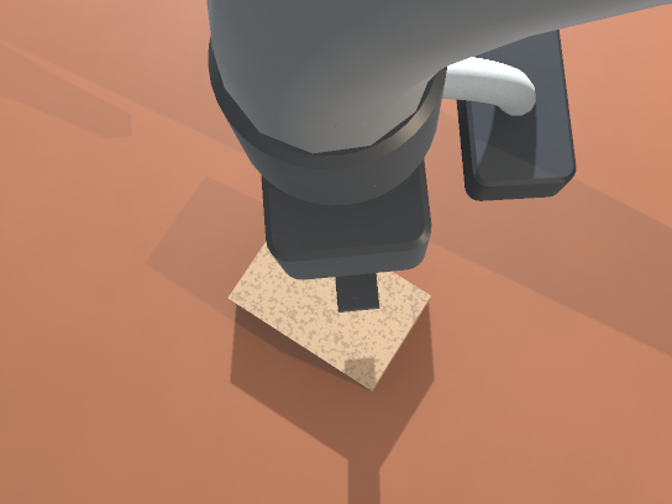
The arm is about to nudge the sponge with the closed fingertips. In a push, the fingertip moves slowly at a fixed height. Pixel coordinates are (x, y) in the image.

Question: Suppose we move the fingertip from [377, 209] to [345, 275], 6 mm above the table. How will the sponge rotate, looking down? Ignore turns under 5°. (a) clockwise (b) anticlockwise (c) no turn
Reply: c
